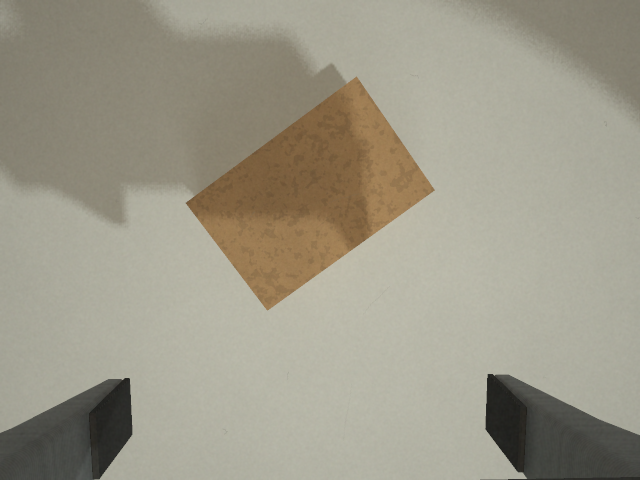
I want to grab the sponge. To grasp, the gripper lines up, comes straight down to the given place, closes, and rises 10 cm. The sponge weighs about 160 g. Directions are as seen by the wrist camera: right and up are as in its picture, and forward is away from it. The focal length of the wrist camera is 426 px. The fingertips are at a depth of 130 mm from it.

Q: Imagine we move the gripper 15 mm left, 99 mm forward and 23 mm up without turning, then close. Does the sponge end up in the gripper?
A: No

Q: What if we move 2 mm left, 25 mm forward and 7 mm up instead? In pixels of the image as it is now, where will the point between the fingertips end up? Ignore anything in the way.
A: [306, 357]
